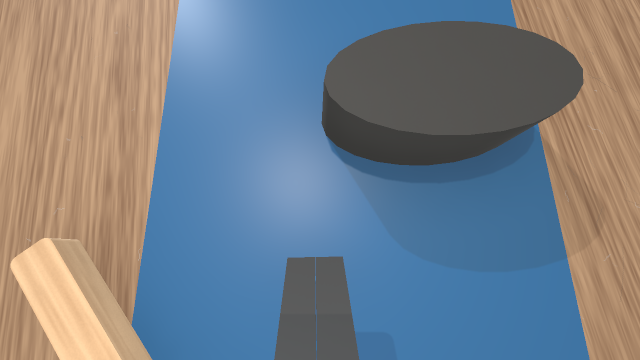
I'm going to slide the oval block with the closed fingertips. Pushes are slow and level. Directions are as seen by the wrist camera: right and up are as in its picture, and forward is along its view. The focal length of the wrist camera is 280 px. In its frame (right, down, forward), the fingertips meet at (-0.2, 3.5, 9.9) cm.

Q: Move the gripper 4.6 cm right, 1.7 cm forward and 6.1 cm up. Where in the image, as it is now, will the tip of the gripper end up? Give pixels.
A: (428, 115)

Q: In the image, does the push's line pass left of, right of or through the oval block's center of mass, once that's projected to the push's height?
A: Through it

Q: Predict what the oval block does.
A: It slides along with almost no turn.

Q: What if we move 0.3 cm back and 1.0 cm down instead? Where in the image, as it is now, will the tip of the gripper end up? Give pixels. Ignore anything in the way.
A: (315, 310)
